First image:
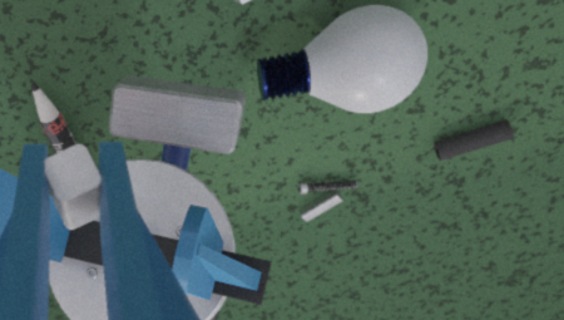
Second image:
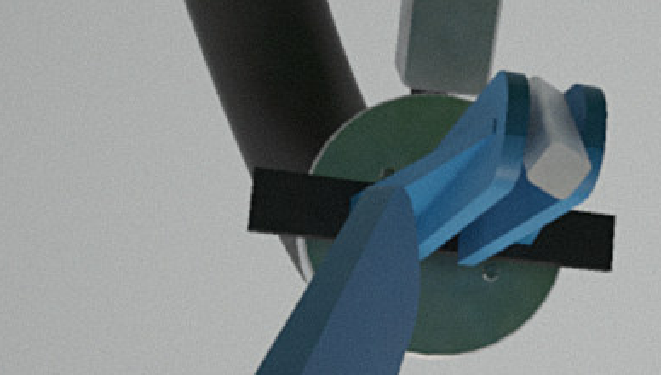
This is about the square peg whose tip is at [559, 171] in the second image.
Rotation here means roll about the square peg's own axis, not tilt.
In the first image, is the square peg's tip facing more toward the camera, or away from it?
away

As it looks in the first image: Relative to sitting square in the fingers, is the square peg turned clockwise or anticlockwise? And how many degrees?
anticlockwise, 24 degrees
